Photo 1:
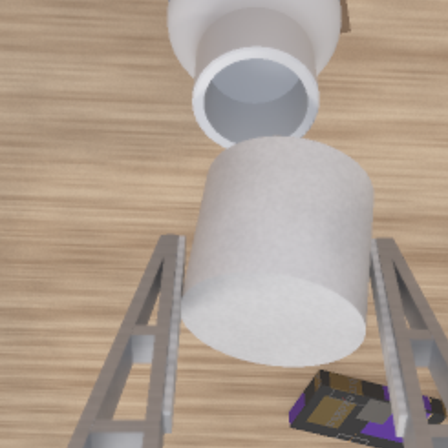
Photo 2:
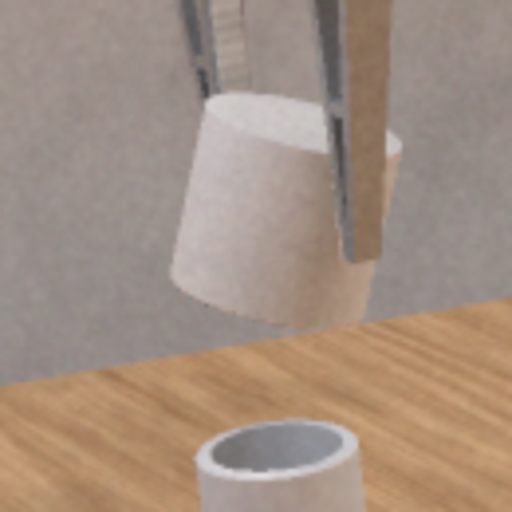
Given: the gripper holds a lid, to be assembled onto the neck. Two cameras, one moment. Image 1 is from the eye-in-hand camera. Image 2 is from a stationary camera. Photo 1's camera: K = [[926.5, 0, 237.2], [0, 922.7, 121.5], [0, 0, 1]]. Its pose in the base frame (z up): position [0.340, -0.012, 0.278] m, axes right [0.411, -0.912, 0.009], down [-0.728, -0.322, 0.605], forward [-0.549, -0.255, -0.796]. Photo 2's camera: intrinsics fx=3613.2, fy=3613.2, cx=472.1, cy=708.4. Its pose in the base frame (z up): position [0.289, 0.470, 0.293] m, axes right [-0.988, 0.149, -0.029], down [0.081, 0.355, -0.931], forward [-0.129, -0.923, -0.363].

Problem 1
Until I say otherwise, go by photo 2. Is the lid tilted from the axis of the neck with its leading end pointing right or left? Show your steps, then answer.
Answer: Leading end at [267, 295]
20 mm back along its center line: [294, 170]
If it were straight, that would be at [252, 168]
The difference has a component of 41.3 px right
At about 6.64 px/mm, that's 41.3 / 6.64 = 6.2 mm
Its tail end leans asin(6.2 / 20) = 18° that way, so its leading end points left
Answer: left
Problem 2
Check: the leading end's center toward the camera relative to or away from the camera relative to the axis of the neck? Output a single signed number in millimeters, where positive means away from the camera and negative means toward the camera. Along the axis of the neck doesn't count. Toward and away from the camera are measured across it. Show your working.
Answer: Photo 2: leading end at [267, 295], neck at [276, 447]
Photo 1: leading end at [289, 189], neck at [255, 103]
Let g be the gap along the axis, d the offset away from photo 2's camera, and s the offset to the right in photo 2
s ≈ 1.2 mm
In photo 2 it looks 23.2 mm out along the axis: 0.94 g + 0.34 d = 23.2
In photo 1 it looks 5.8 mm across the axis (right is positive): 0.87 d - 0.49 s = 5.8
Solving: g = 22.0 mm, d = 7.3 mm
Answer: 7.3
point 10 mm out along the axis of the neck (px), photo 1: [256, 131]
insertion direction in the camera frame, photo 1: [0.01, -0.54, 0.84]
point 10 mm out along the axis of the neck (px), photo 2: [269, 385]
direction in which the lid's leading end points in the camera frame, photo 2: [-0.23, 0.90, 0.37]
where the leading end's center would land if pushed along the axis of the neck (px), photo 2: [282, 430]
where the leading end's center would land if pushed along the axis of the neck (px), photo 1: [285, 122]
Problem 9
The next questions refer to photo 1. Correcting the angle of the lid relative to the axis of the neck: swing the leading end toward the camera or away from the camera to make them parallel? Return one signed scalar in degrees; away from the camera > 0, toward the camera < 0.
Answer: 16
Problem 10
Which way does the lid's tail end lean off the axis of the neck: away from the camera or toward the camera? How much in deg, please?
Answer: away, 16°
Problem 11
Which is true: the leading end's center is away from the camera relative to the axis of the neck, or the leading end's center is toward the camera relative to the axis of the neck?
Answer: away
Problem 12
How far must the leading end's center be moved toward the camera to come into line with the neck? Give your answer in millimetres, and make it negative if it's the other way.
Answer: 4.8
